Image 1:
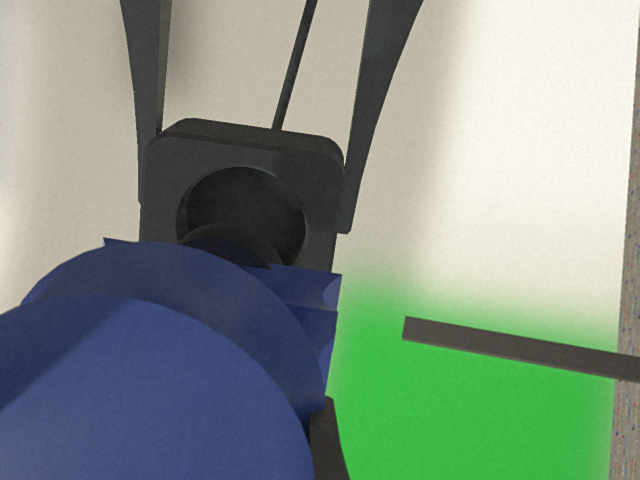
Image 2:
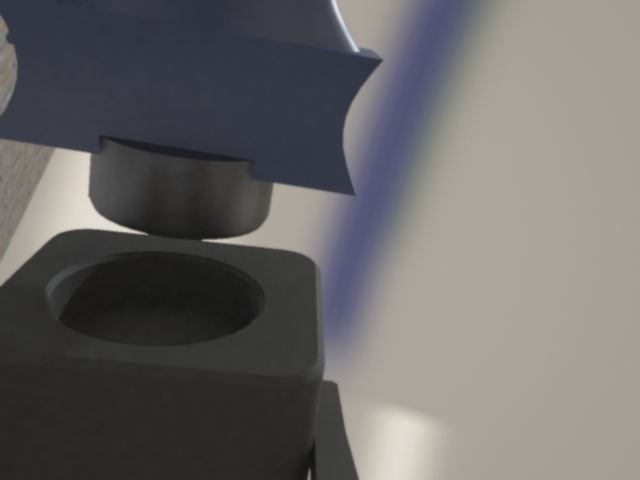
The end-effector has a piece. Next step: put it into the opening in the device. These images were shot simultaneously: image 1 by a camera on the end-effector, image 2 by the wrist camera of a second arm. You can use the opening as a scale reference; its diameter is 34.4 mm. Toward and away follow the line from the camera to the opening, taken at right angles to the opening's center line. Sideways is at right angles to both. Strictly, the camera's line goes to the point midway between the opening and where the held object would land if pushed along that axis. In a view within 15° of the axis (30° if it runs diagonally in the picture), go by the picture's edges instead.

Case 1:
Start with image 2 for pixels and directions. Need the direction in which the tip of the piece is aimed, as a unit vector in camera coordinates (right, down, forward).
[-0.17, 0.92, 0.34]

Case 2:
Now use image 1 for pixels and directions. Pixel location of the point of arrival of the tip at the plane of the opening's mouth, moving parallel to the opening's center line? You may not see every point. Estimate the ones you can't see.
(233, 262)

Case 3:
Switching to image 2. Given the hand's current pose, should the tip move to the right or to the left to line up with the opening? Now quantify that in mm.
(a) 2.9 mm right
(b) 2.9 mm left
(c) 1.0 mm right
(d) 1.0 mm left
b

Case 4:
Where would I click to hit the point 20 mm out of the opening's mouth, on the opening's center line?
(164, 177)

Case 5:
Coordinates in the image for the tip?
(180, 208)

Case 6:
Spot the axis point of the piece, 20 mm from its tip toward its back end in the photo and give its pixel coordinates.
(192, 95)

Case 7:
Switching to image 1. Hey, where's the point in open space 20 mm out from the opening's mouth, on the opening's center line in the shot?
(230, 255)

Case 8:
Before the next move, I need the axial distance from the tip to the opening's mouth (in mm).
11.9

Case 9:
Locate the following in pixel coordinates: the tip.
(227, 278)

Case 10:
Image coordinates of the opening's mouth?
(242, 229)

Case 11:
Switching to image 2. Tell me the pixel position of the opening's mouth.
(159, 291)

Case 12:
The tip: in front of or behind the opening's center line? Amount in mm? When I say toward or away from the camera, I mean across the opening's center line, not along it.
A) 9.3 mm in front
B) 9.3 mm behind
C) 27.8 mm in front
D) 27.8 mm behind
B

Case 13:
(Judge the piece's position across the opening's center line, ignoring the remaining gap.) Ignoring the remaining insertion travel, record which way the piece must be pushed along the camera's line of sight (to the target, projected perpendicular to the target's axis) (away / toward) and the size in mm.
Toward, 9.3 mm

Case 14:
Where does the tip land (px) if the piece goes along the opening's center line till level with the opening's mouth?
(177, 270)

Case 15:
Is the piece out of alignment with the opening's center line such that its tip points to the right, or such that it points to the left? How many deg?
2.7° left

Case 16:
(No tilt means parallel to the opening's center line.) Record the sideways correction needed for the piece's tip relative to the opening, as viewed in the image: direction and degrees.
Right, 2.7°

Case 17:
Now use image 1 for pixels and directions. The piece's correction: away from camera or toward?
Toward the camera.

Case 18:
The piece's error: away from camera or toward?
Away from the camera.
